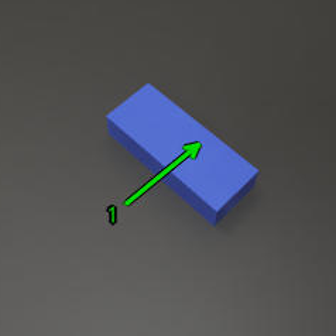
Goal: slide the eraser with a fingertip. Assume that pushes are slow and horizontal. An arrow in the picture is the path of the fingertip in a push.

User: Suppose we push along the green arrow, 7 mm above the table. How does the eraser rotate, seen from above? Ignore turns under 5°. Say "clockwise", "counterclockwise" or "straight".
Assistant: counterclockwise
